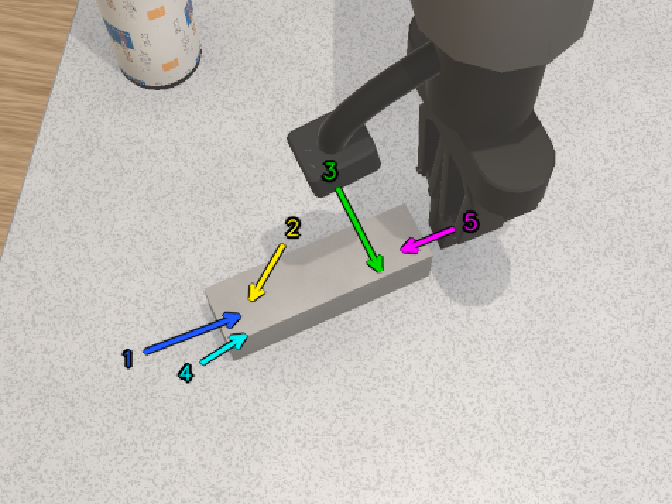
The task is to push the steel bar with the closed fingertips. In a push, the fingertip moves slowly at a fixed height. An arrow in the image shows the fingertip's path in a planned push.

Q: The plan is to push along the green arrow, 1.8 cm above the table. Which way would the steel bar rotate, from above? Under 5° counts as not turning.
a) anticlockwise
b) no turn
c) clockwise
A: c
